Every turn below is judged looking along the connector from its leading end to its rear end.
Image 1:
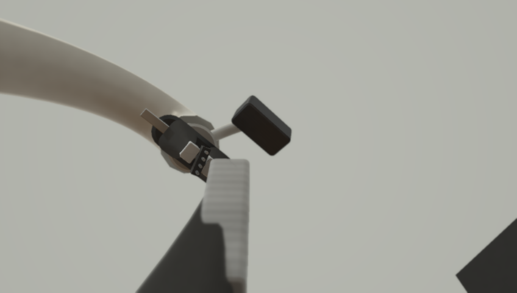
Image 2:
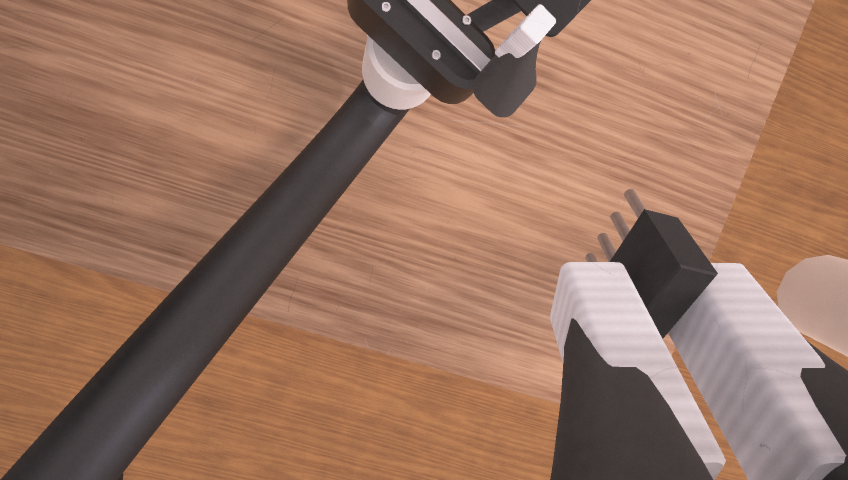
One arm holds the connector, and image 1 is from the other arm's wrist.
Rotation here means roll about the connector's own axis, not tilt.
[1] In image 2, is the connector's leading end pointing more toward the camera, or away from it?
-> away
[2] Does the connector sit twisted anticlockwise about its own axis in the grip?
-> yes
